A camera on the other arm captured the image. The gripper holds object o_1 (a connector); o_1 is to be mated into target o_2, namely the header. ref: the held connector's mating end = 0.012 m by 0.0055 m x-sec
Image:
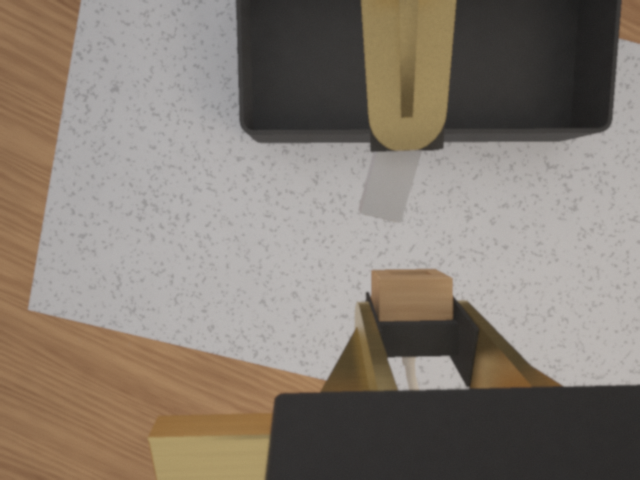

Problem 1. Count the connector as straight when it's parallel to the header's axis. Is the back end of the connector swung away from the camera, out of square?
No
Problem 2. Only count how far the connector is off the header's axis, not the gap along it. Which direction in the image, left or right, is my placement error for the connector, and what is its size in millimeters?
Left, 9.3 mm
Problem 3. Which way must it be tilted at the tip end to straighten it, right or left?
right
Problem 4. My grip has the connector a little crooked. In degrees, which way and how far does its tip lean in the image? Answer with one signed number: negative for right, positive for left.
15°
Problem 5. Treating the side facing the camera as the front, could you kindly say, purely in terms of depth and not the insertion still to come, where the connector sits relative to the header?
In front of it
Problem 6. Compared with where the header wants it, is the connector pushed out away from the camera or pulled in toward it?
Pulled in
